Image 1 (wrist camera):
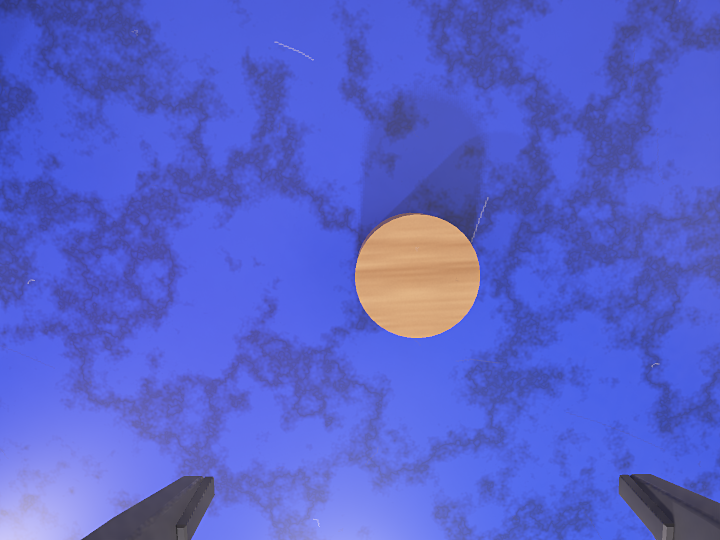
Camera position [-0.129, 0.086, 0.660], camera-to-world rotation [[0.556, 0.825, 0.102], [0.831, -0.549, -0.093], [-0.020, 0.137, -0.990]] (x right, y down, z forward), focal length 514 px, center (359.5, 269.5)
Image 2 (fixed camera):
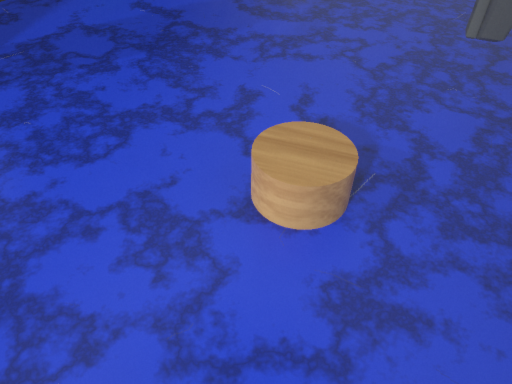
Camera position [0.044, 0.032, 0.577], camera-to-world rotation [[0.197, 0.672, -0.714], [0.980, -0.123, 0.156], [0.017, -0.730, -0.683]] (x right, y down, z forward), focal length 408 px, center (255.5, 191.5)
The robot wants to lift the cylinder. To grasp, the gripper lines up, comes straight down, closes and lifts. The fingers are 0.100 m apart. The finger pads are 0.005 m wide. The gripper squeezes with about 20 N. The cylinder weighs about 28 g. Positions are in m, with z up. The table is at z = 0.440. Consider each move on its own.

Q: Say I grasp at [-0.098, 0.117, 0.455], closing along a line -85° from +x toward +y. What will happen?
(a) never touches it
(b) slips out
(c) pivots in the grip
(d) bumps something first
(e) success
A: d

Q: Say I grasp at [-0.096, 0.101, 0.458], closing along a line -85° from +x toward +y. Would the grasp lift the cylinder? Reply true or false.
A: true
